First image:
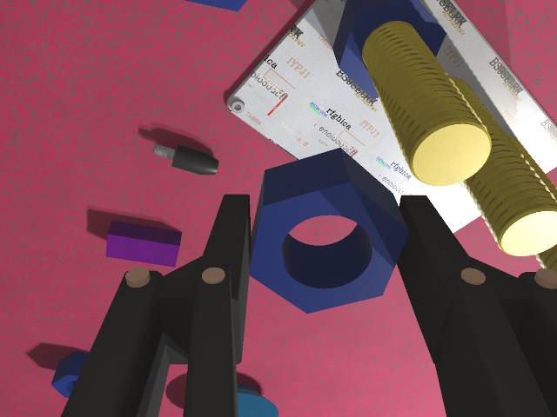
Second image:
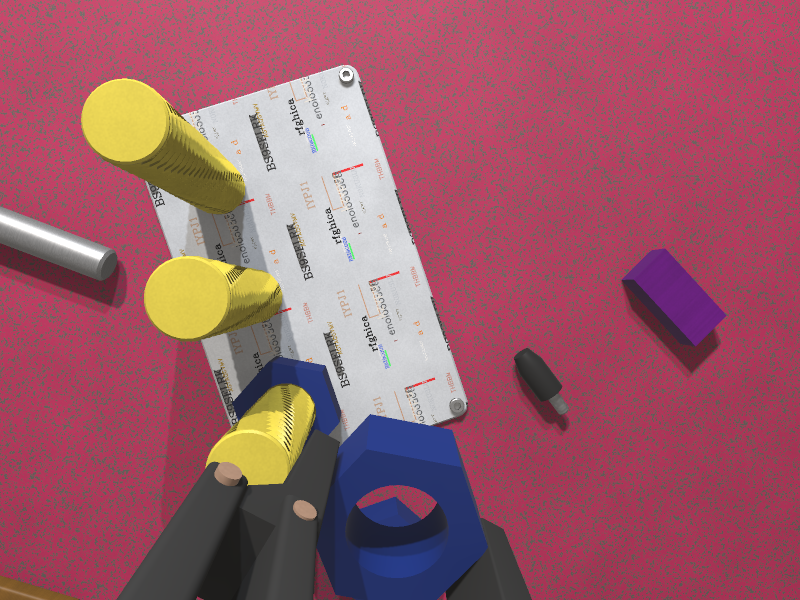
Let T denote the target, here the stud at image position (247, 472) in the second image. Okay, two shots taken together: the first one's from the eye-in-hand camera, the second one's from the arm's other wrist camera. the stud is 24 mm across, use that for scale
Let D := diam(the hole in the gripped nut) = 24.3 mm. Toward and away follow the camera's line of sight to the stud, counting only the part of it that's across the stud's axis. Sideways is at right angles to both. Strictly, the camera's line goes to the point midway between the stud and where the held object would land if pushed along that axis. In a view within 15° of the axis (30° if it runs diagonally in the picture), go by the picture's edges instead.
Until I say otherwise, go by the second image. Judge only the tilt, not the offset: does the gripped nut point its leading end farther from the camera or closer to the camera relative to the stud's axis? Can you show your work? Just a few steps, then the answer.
If it were straight, the gripped nut would be seen about 20° from end-on
It's seen about 30° from end-on
Its tail end leans 30 - 20 = 10° farther from the camera, so its leading end points closer to the camera
Answer: closer
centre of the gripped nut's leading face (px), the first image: (320, 213)
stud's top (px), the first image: (451, 156)
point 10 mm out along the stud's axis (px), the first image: (463, 178)
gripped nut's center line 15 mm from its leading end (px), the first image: (324, 241)
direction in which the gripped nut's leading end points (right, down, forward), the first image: [0.00, -0.52, 0.85]
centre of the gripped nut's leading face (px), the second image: (396, 486)
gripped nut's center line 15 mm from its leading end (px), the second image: (396, 519)
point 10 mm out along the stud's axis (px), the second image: (239, 485)
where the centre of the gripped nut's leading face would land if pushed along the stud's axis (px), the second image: (395, 481)
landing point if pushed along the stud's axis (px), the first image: (319, 204)
